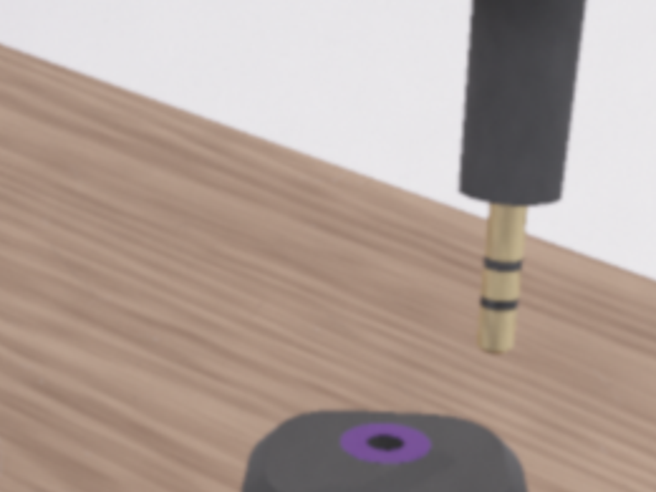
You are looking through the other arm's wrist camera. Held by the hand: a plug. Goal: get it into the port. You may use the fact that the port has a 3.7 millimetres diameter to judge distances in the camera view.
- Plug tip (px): (494,349)
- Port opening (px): (385,443)
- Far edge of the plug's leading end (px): (494,345)
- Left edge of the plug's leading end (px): (481,348)
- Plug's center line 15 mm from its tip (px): (511,180)
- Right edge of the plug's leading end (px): (507,350)
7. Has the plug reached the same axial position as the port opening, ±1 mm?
No
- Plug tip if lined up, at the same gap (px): (389,359)
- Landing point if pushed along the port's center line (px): (486,431)
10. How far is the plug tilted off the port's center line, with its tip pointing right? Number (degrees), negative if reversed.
0
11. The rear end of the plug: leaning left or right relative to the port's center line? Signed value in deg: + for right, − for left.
0
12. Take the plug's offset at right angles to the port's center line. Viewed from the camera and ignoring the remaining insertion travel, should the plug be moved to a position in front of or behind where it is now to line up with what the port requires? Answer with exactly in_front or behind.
in_front
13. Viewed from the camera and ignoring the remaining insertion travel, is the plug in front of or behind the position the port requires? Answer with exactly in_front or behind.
behind
